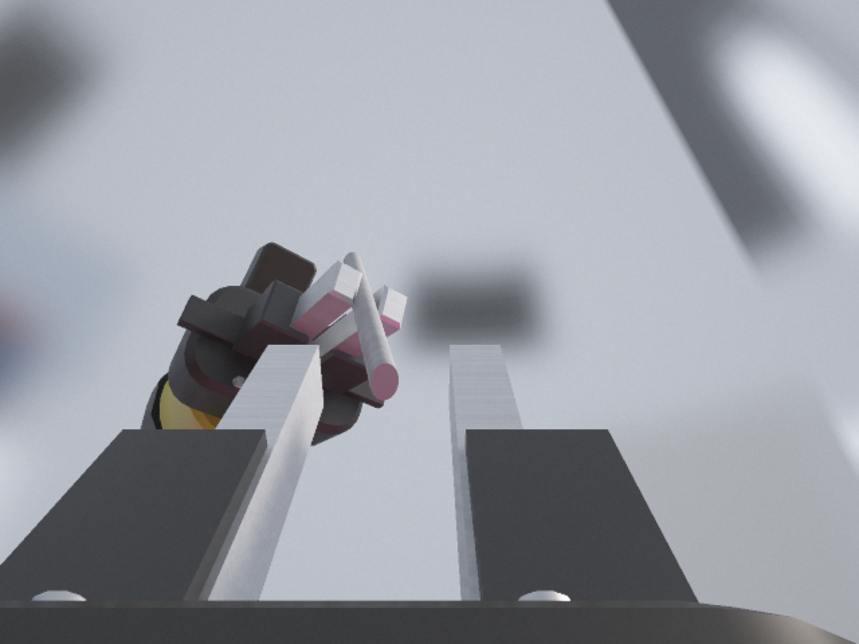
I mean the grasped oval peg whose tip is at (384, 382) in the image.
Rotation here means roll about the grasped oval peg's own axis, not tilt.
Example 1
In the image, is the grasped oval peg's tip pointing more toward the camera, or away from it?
Toward
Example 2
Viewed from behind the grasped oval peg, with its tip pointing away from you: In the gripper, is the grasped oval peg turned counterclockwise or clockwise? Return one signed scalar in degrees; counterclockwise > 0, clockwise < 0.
-31
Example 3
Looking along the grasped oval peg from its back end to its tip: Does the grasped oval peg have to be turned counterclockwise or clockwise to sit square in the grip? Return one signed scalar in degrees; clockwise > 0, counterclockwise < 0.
-31
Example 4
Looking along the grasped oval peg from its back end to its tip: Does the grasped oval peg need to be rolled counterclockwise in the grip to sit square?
Yes
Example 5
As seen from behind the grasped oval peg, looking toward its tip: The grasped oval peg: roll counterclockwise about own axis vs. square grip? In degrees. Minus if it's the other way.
-31
